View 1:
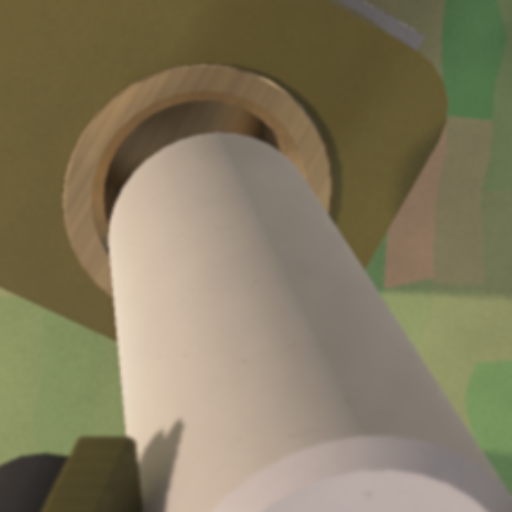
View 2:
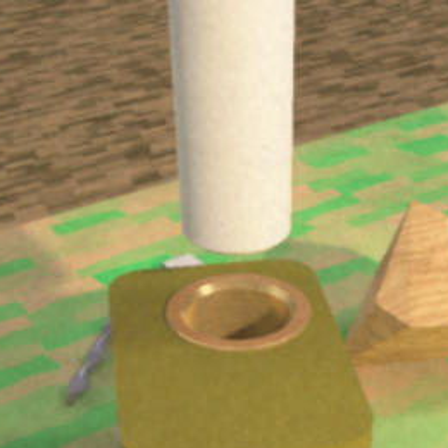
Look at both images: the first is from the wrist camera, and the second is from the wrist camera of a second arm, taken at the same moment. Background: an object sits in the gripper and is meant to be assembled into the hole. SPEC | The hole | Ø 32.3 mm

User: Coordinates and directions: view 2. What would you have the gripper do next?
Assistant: It's lined up and straight, so guide it straight in.
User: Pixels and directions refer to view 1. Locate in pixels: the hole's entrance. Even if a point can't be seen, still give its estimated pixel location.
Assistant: [201, 194]
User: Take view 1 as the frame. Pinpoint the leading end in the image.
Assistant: [214, 230]
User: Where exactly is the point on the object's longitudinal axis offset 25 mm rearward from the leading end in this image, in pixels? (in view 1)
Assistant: [229, 273]
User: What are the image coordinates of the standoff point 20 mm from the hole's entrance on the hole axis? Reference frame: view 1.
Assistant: [211, 222]
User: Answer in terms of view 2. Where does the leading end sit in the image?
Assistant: [236, 233]
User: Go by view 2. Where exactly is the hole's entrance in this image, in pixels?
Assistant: [238, 308]
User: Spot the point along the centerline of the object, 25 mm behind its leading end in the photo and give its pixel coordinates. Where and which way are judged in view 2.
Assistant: [234, 150]
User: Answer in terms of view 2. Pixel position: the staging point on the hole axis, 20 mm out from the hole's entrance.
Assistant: [237, 250]
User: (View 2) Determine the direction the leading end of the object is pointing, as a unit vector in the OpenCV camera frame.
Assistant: [0.00, 0.77, 0.64]
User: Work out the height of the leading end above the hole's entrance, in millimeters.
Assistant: 25.6
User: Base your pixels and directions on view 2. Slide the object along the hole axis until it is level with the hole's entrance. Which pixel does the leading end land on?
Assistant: [238, 308]
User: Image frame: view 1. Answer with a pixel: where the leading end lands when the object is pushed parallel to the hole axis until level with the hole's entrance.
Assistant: [201, 193]
